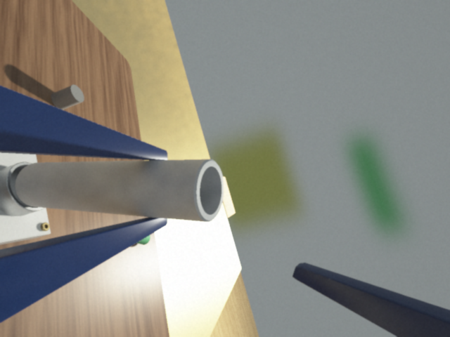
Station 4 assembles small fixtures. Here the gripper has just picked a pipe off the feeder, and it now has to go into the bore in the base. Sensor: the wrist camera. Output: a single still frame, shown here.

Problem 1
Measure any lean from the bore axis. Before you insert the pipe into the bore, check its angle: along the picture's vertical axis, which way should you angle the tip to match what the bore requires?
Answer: Down

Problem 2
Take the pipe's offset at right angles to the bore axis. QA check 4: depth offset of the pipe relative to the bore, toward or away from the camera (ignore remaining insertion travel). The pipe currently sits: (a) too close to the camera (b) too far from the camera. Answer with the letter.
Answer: a

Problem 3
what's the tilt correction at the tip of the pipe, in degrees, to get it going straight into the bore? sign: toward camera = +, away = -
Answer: +18°

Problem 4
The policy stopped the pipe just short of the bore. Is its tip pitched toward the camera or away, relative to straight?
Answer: Its tip is pitched away from the camera.

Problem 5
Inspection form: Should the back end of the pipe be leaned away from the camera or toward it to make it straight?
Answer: The back end should be leaned 18° away from the camera.
